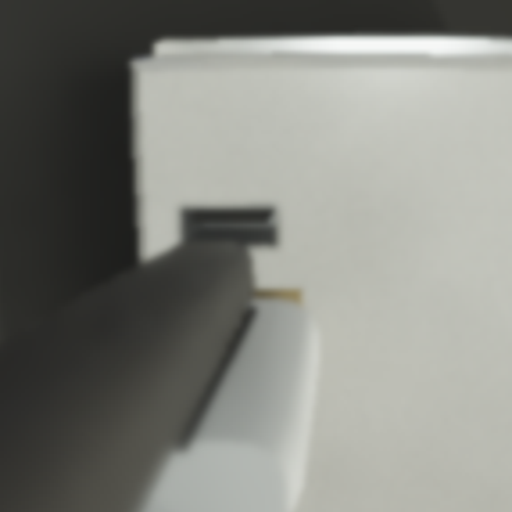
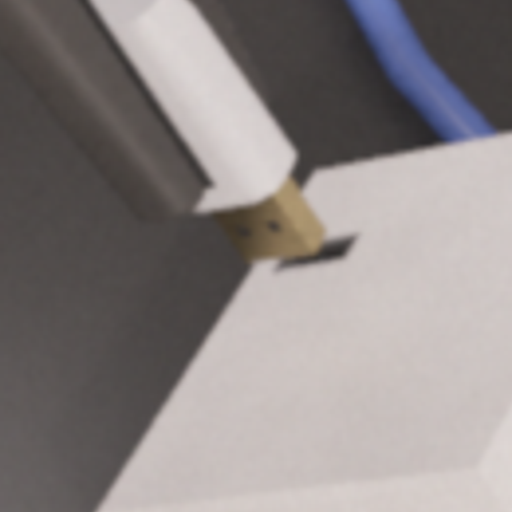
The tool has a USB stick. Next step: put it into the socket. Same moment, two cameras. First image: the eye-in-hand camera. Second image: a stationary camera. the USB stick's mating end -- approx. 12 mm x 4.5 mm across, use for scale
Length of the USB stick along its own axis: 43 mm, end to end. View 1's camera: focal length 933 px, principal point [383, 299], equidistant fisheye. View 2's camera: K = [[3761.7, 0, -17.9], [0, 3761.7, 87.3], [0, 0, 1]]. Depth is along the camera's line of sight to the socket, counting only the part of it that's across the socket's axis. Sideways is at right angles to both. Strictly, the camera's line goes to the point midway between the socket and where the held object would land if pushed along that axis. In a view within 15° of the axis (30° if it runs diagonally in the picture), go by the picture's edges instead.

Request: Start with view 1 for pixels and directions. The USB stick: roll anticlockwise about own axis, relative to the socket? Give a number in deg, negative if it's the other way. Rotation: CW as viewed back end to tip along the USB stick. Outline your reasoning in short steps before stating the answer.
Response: Across its tip, its midline runs from [204, 305] to [303, 305]
Matched to the socket, that would run from [204, 305] to [303, 305]
So it's rolled about 0°
Final answer: 0

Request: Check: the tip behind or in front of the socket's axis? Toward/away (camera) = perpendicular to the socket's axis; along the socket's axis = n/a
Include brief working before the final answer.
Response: View 1: tip at [253, 305], socket at [228, 226]
View 2: tip at [287, 248], socket at [316, 252]
Let g be the gap along the axis, d the offset away from view 1's camera, and s the offset to the right in view 1
s ≈ 7.5 mm
In view 1 it looks 5.7 mm out along the axis: 0.28 g + 0.95 d - 0.11 s = 5.7
In view 2 it looks 2.6 mm out along the axis: 0.9 g - 0.11 d - 0.43 s = 2.6
Solving: g = 7.1 mm, d = 4.8 mm
Final answer: behind

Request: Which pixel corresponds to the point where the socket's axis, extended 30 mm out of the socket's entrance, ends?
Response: [176, 298]

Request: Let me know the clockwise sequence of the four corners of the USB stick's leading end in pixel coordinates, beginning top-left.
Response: [203, 287], [303, 287], [304, 323], [205, 323]

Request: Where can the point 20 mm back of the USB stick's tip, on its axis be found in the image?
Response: [230, 374]

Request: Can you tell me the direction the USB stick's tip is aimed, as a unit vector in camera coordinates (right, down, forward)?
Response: [-0.01, -0.33, 0.94]

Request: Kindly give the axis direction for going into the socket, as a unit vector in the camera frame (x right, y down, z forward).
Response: [0.01, -0.30, 0.95]

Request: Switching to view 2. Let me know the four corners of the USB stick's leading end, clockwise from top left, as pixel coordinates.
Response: [259, 242], [329, 231], [316, 254], [246, 265]

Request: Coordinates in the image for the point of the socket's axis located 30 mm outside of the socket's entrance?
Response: [202, 84]

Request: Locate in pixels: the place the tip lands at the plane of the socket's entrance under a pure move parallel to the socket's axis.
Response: [314, 288]

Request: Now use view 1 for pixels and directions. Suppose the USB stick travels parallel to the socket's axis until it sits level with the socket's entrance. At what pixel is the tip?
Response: [261, 288]
